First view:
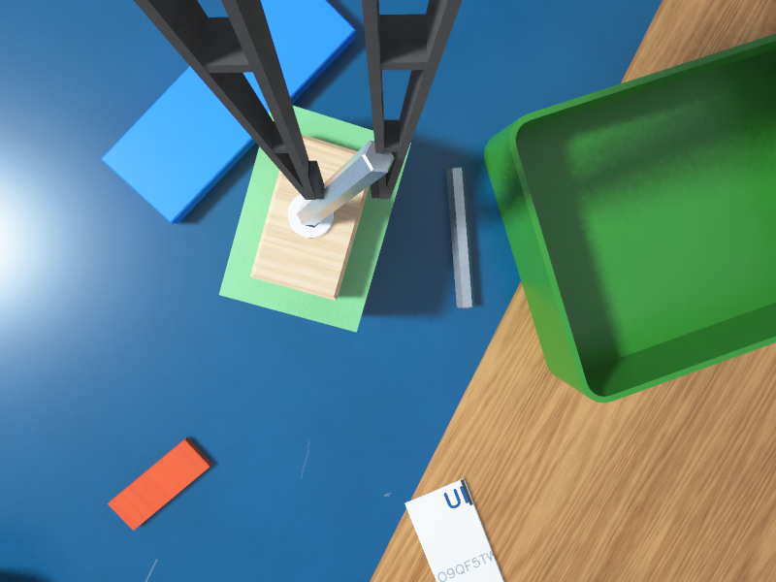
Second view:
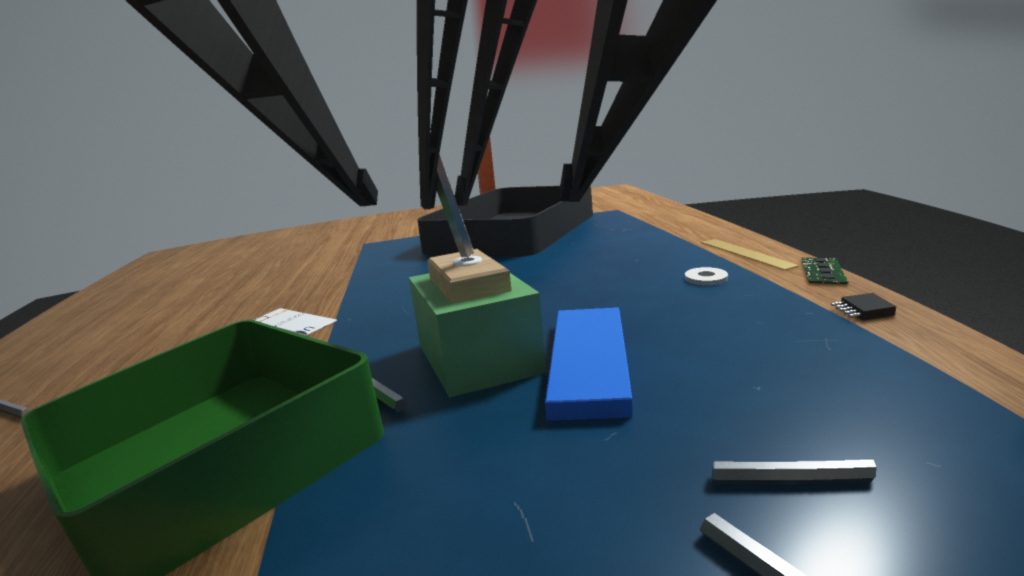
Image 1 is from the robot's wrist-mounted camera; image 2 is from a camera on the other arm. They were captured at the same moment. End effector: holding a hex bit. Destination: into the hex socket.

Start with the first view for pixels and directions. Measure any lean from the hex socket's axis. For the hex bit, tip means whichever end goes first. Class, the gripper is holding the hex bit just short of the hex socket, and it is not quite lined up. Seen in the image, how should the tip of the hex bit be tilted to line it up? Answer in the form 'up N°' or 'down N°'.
up 10°
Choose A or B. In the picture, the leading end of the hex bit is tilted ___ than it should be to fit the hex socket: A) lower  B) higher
A
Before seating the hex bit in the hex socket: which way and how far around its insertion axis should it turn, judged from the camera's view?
clockwise 17°
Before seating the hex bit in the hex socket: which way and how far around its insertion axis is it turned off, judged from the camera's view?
counterclockwise 17°
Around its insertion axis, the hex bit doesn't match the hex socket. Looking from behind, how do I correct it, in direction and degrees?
Clockwise by 17°
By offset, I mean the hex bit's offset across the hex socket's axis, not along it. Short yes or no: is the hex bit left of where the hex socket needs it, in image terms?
Yes
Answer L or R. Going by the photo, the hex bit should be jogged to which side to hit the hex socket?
R
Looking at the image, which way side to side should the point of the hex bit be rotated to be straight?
Right
